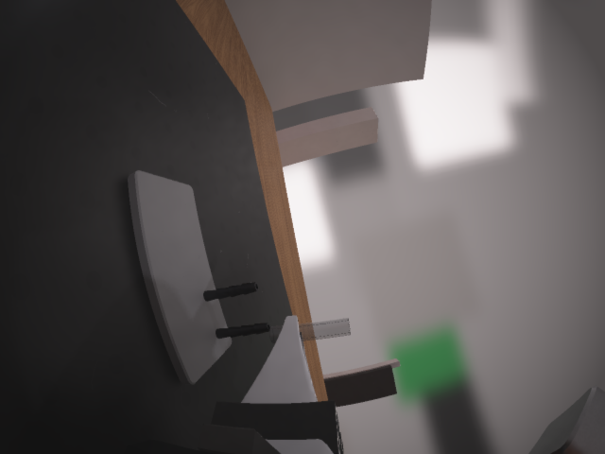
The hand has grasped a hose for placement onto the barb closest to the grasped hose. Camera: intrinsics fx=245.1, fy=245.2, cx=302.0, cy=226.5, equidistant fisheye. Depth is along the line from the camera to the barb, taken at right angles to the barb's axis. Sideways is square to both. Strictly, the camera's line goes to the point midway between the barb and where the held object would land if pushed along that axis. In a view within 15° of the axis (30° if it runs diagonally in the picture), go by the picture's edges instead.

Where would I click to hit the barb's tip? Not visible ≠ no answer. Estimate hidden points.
(268, 327)

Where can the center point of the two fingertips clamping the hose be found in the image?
(294, 326)

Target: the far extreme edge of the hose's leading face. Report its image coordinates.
(273, 334)

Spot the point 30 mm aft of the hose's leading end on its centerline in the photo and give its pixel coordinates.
(331, 328)

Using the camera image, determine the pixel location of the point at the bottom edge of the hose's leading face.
(272, 343)

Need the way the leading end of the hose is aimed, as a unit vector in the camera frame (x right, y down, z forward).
[-0.99, 0.15, 0.08]

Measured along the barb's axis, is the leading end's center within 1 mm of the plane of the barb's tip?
Yes

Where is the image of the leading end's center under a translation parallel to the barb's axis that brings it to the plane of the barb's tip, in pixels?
(270, 335)

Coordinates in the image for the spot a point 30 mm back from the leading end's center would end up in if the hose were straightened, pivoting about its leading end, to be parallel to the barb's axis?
(330, 324)

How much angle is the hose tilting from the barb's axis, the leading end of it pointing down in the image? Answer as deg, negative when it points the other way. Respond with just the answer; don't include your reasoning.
-5

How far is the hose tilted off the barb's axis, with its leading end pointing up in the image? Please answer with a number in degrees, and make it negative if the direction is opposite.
5

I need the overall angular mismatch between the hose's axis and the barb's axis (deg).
7°
